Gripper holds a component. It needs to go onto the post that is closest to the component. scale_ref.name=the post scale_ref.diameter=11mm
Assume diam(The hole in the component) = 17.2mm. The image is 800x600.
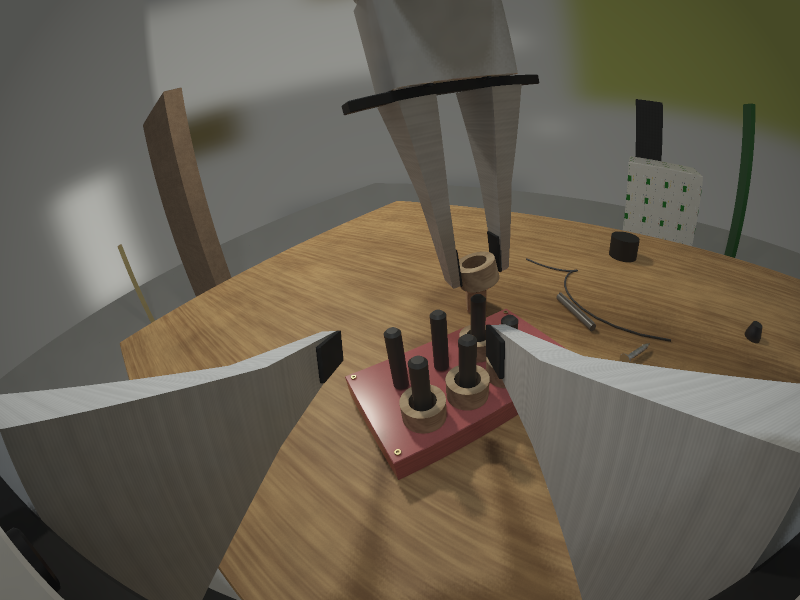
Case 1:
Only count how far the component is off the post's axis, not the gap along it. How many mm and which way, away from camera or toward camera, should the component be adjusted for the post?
4.6 mm toward the camera.
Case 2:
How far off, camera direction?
4.6 mm too far from the camera.
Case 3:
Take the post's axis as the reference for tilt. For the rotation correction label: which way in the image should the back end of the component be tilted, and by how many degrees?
Right, 13°
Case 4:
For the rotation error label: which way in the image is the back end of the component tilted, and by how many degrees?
Left, 13°
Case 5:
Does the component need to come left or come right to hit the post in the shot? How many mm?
Left, 1.2 mm
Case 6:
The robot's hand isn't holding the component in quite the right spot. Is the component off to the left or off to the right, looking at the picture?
It's off to the right.
